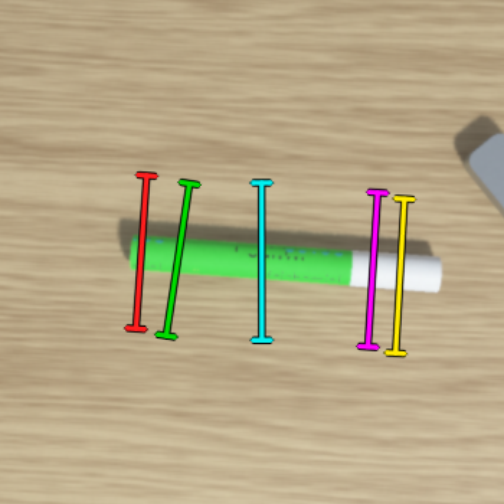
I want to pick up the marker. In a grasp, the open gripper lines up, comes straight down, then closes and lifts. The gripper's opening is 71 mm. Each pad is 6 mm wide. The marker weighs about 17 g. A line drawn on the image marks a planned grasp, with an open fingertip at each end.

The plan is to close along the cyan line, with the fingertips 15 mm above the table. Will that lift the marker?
No.
